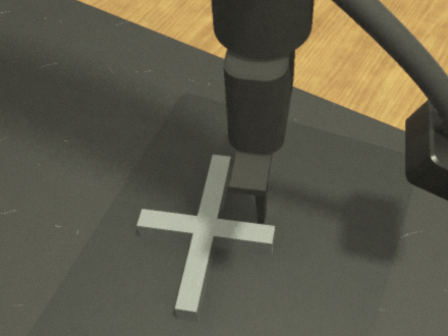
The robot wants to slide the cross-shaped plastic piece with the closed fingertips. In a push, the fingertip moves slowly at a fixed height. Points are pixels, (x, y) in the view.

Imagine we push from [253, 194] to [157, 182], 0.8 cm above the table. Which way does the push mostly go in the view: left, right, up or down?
left

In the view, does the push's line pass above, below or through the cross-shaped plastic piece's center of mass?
Above it

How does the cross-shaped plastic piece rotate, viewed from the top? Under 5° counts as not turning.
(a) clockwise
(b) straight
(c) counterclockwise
c
